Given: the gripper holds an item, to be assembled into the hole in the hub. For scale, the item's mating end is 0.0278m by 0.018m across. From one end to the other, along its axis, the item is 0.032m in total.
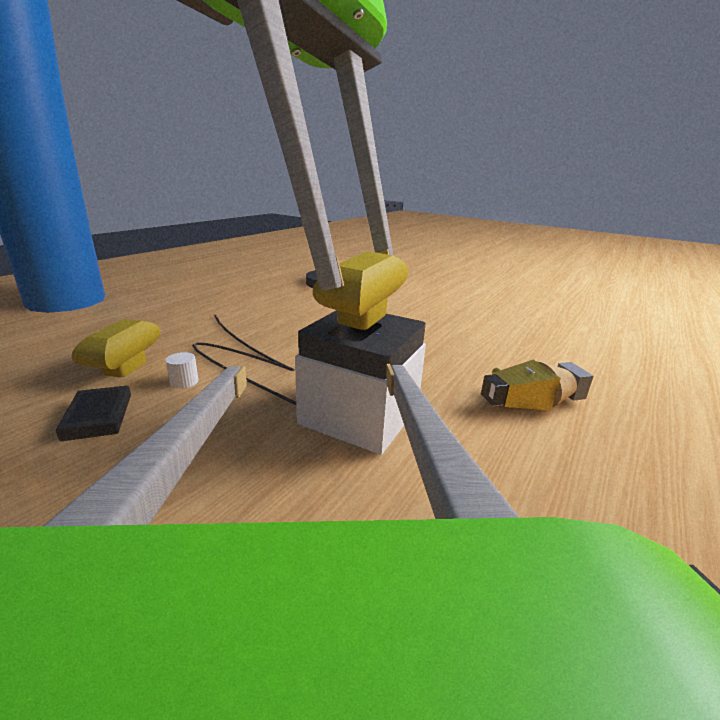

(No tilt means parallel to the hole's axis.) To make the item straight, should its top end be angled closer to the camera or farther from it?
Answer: It should be angled farther from the camera.
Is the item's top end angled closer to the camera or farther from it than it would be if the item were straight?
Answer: It's angled closer to the camera.
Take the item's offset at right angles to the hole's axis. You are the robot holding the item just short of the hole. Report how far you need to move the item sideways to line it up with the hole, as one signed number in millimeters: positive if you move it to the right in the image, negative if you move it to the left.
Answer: -3 mm
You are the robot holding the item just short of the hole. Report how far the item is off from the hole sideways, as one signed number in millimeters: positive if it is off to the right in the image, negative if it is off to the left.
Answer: +3 mm
